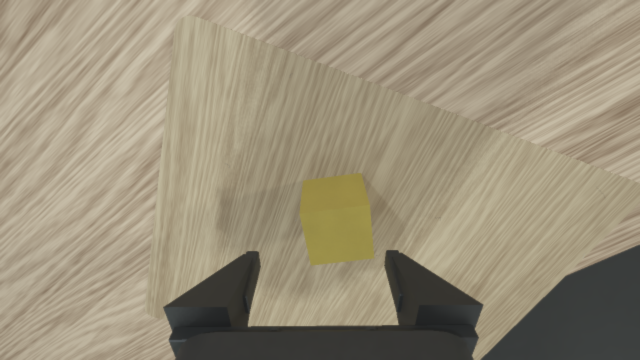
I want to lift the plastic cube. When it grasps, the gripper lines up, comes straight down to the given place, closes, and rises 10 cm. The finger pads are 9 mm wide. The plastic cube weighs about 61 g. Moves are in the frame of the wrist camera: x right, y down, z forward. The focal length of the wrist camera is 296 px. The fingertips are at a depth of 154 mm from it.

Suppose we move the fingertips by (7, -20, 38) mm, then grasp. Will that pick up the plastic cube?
Yes
